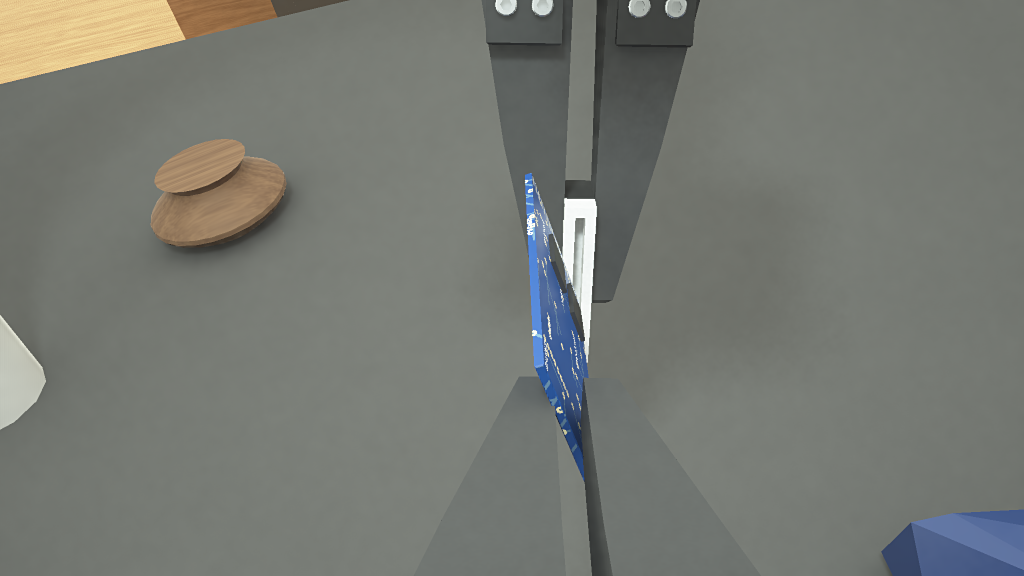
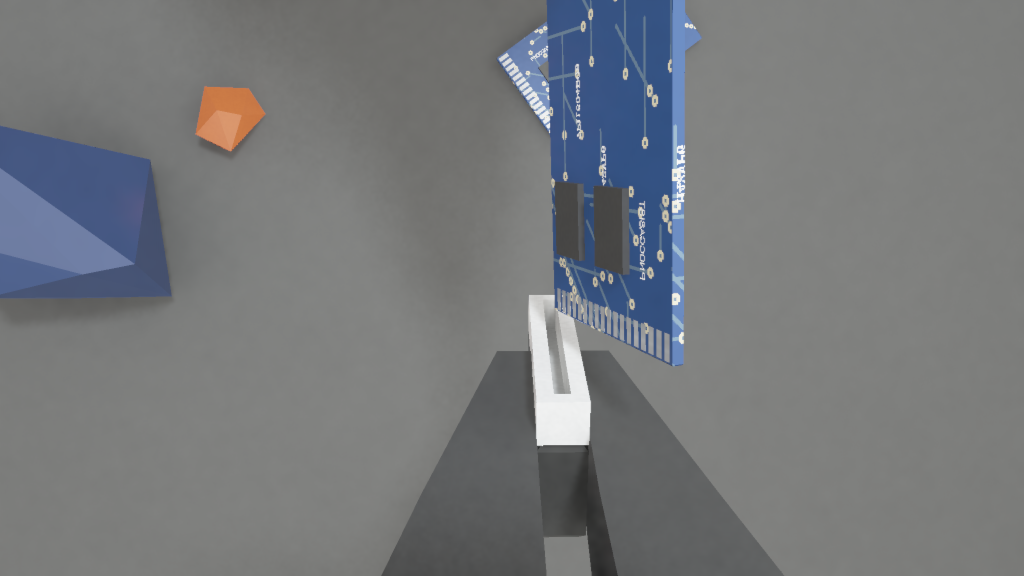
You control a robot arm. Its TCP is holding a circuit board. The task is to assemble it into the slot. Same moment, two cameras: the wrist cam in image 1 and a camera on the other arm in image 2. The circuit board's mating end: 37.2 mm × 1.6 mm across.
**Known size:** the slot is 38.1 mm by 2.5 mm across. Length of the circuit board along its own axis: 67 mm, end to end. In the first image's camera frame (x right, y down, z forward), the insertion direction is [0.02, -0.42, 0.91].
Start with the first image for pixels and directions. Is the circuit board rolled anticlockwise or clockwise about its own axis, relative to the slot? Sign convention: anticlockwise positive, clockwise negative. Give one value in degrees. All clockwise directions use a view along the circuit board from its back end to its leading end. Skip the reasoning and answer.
20
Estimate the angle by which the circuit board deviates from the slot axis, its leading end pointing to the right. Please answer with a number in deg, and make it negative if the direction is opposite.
-1
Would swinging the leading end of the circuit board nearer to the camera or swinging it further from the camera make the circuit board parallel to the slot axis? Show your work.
If it were straight, the circuit board would be seen about 22° from end-on
It's seen about 31° from end-on
Its back end leans 31 - 22 = 9° further from the camera, so its leading end points nearer to the camera
So: further
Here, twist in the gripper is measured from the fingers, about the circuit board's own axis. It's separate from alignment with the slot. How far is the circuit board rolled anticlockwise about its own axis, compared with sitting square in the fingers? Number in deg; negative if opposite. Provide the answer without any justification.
20
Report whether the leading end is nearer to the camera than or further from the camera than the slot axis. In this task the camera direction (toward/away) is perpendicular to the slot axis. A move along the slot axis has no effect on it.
nearer
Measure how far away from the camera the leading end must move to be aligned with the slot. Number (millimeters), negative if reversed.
17.1
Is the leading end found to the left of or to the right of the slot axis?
left
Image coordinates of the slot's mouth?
[577, 288]
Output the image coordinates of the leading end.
[552, 240]
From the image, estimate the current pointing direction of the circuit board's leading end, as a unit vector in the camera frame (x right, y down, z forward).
[-0.01, -0.57, 0.82]
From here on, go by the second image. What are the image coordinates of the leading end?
[609, 333]
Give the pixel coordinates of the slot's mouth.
[555, 340]
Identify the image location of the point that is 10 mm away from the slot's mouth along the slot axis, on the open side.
[556, 284]
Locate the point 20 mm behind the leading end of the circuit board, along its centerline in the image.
[607, 195]
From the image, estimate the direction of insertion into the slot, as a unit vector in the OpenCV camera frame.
[0.00, 0.94, 0.35]
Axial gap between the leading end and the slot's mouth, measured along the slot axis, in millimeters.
8.3 mm
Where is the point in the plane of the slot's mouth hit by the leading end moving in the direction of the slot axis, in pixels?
[607, 385]
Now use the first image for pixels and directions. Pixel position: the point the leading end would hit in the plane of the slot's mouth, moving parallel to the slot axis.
[552, 227]
